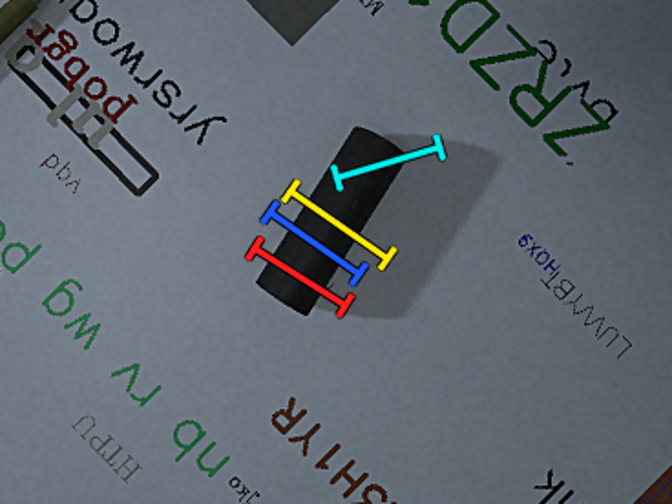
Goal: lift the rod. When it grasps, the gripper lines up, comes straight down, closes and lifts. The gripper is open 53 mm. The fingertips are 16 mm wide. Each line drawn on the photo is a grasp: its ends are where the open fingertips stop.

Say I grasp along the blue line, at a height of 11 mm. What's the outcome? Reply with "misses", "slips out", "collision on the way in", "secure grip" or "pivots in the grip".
secure grip
